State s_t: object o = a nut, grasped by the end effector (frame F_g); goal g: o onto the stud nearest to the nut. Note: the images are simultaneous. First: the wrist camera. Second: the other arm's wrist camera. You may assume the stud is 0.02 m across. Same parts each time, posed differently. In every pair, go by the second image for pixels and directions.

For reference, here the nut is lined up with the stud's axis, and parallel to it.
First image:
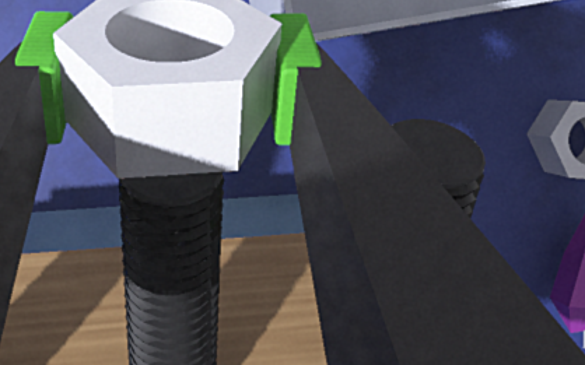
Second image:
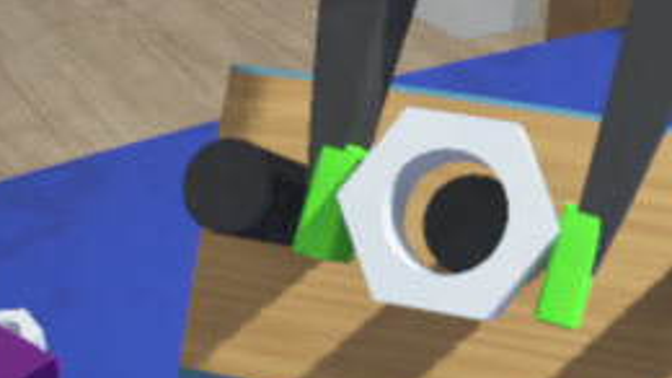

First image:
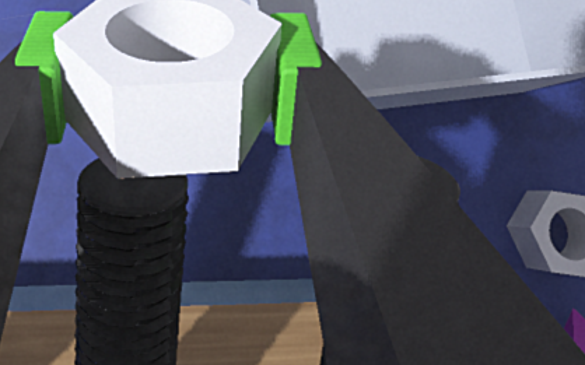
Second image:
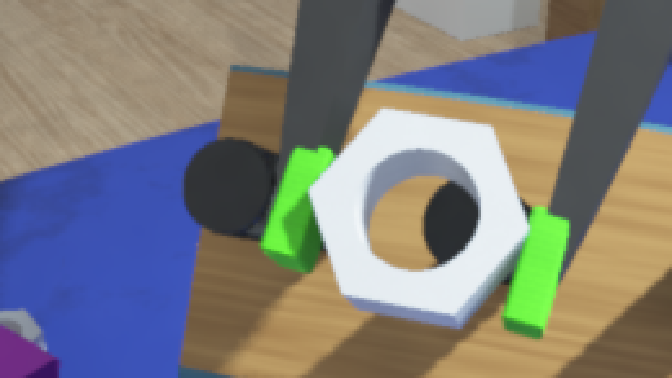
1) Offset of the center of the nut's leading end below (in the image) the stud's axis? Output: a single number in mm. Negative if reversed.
2.0
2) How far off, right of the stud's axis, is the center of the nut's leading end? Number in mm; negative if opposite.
-6.5
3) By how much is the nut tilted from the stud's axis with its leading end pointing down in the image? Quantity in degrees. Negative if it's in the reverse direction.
9
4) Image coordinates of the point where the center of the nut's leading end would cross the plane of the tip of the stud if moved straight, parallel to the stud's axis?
(437, 235)

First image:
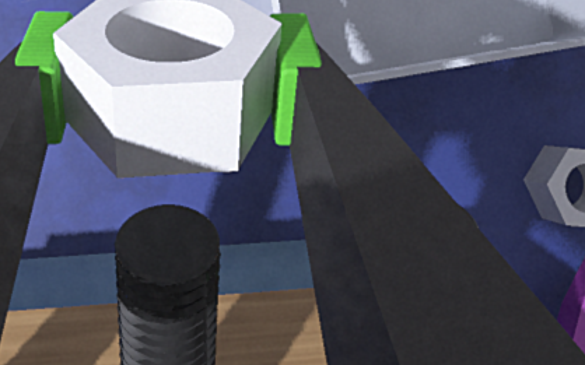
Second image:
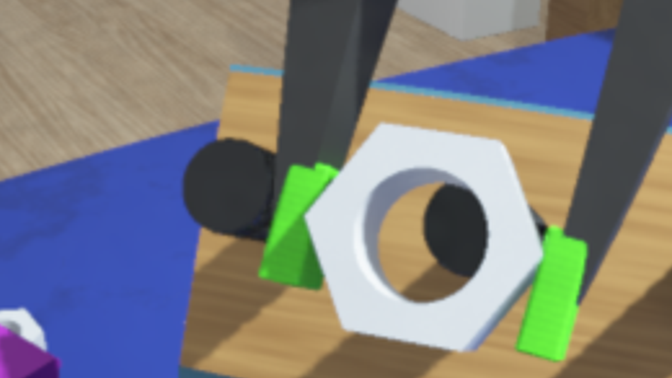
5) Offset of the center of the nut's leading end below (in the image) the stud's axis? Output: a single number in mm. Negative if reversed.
5.1
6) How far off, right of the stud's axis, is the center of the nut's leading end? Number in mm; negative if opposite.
-1.8
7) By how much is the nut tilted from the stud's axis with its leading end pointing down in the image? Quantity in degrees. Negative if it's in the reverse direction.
2
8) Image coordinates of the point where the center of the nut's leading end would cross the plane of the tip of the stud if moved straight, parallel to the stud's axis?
(462, 252)

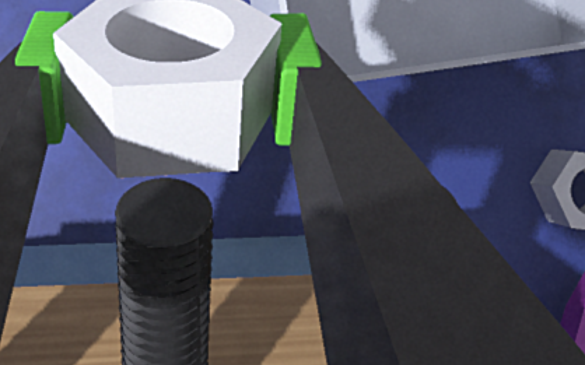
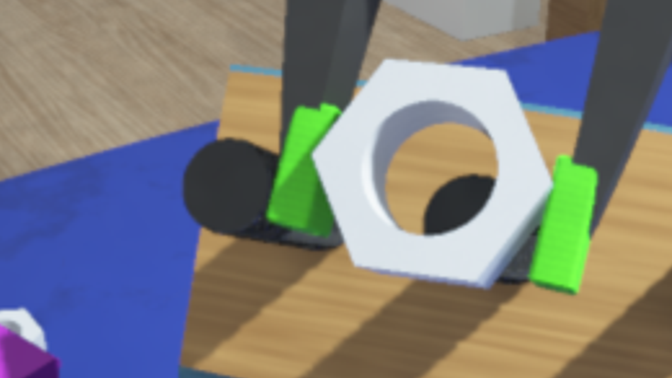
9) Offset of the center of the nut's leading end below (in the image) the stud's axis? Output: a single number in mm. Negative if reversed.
-4.7
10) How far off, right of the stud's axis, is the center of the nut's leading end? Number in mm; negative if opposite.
-0.3
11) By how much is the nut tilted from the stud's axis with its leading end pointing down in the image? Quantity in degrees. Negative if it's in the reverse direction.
3
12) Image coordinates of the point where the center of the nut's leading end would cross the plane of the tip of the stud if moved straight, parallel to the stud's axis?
(470, 199)

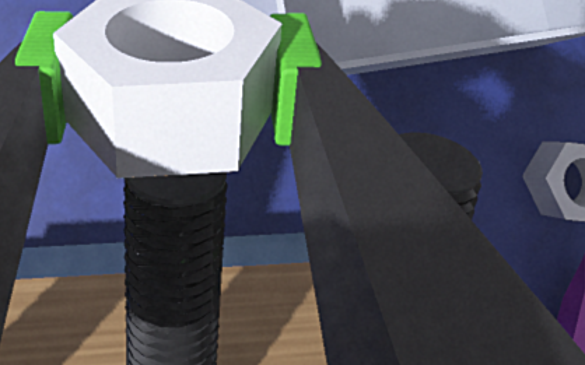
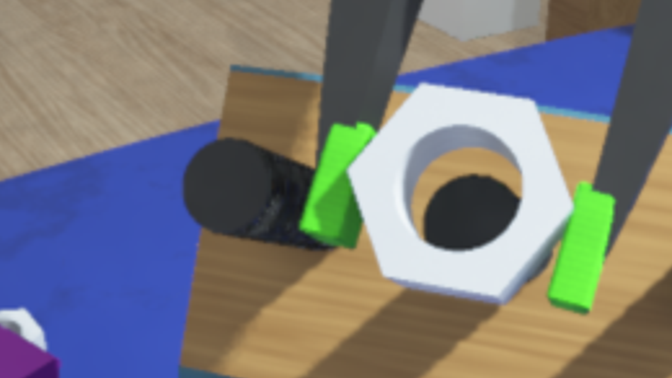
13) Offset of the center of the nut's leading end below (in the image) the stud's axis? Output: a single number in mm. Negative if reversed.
-2.3
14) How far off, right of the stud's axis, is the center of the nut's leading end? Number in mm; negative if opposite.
1.8
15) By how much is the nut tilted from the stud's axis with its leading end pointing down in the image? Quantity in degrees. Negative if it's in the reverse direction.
5
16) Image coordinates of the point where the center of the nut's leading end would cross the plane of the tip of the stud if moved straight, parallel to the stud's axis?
(481, 212)

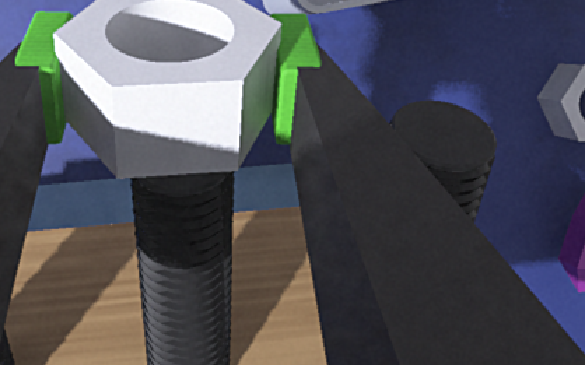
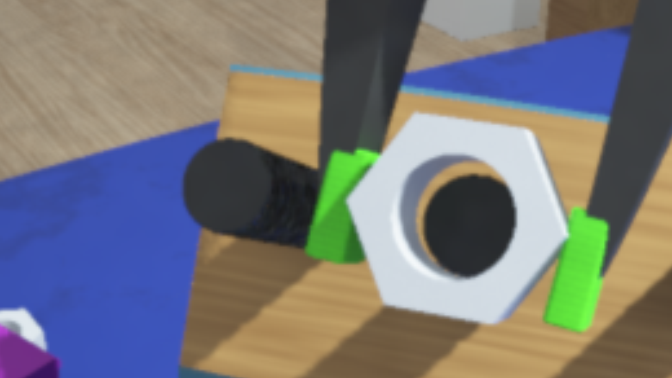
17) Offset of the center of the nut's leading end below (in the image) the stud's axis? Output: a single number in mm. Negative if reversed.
-0.2
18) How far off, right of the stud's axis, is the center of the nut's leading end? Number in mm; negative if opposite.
1.8
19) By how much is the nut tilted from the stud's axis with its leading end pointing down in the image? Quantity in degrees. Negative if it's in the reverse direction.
-3
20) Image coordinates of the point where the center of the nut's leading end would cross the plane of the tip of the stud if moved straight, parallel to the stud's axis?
(481, 223)
